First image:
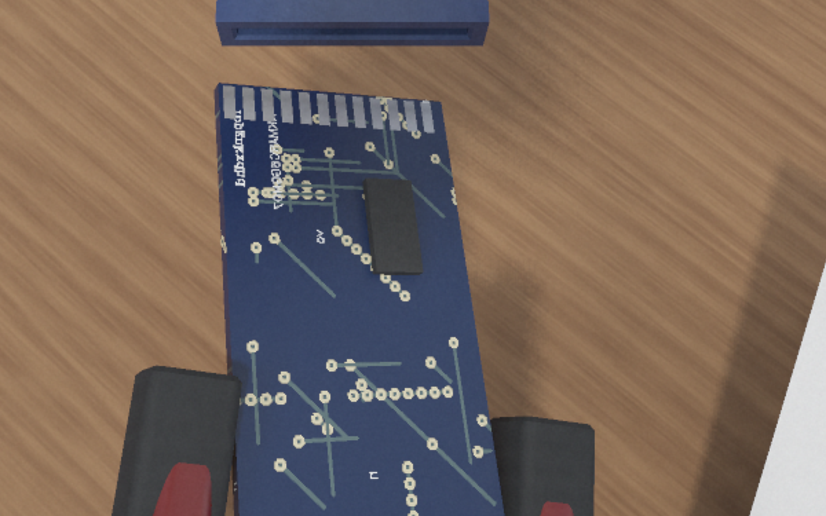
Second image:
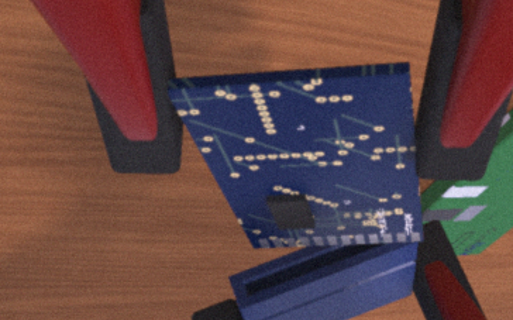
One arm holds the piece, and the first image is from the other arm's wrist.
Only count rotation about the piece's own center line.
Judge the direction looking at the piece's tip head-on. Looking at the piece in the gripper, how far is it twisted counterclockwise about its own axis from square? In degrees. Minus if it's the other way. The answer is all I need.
-1
